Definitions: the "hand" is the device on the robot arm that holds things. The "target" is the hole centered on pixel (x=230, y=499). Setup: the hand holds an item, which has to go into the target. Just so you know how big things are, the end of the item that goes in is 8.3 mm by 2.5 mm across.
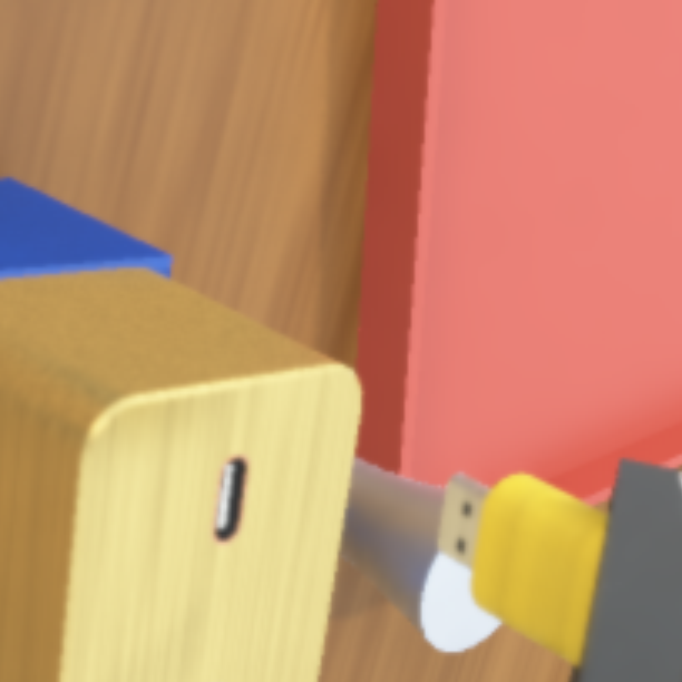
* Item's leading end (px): (450,512)
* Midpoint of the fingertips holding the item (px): (620,577)
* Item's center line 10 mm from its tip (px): (523,552)
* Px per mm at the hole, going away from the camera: 7.1
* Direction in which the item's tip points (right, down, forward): [-0.71, -0.36, 0.61]
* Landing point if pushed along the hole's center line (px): (327,446)
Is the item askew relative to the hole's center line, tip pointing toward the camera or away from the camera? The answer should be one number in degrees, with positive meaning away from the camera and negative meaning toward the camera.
5
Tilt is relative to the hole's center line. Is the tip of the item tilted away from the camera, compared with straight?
Yes
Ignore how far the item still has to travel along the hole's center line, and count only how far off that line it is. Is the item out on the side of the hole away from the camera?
Yes
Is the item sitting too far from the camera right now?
Yes
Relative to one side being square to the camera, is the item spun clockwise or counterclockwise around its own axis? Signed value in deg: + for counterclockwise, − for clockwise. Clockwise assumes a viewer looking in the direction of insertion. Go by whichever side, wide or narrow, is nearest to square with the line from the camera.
29
